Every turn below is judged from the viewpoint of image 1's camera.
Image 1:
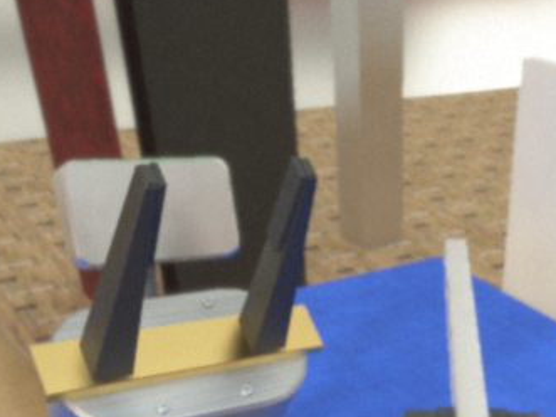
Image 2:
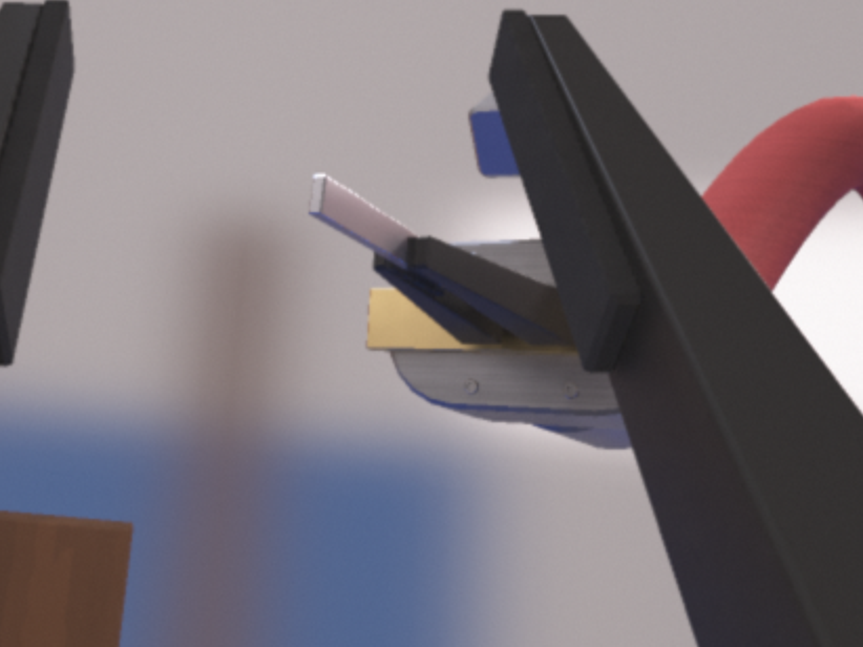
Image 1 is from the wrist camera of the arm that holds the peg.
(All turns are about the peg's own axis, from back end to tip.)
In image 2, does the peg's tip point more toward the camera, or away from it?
toward
